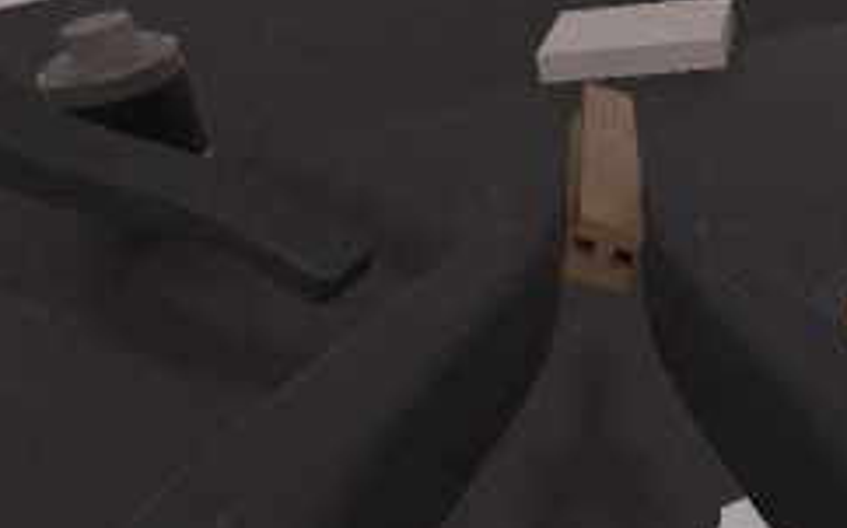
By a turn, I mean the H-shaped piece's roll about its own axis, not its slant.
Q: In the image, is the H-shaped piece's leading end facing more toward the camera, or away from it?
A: Away
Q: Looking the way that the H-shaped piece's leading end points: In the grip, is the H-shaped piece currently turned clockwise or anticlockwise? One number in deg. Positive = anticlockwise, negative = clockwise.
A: -18.1
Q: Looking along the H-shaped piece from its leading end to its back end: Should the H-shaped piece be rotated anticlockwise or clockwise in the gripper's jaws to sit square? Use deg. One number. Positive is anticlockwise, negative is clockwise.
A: -18.1
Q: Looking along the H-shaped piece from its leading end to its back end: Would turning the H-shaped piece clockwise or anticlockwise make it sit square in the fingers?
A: Clockwise
